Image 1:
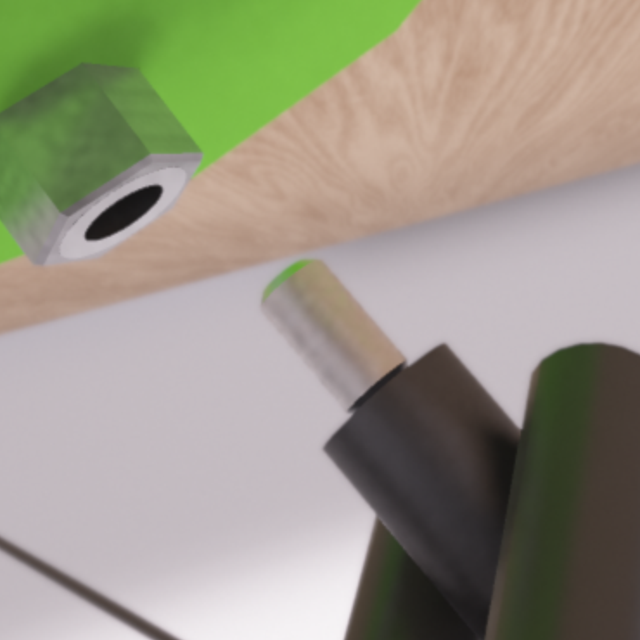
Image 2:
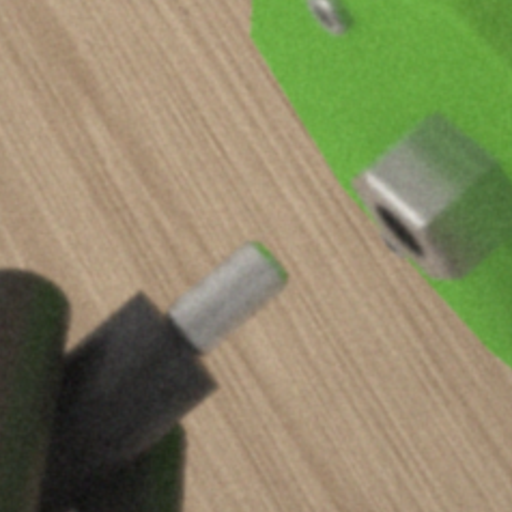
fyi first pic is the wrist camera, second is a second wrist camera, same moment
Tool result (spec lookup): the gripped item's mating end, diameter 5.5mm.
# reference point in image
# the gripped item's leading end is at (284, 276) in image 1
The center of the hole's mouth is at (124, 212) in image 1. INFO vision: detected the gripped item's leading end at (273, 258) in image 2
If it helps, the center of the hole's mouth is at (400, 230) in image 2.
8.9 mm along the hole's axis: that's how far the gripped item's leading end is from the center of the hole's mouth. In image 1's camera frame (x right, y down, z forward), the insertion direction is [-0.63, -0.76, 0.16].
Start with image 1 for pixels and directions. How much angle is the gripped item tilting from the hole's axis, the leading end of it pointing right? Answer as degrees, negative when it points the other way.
-3

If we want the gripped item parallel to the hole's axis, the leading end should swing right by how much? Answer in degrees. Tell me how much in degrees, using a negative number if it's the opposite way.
+3
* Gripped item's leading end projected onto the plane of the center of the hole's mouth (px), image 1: (210, 179)
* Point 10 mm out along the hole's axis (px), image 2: (309, 307)
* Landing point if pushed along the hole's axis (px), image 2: (349, 194)
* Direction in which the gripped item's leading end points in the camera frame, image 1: [-0.67, -0.73, 0.15]

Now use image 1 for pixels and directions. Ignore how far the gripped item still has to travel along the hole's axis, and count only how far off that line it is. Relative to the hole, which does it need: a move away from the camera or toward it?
toward

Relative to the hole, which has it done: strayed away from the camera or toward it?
away
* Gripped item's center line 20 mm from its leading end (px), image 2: (101, 404)
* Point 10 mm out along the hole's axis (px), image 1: (212, 330)
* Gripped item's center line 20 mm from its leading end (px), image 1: (470, 496)

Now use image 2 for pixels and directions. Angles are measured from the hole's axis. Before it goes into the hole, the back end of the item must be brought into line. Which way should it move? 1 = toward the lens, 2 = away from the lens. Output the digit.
1

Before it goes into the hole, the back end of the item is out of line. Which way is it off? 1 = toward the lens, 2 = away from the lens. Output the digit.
2

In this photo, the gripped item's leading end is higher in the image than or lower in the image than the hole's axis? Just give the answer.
Higher

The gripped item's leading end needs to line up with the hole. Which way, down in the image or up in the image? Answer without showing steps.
Down
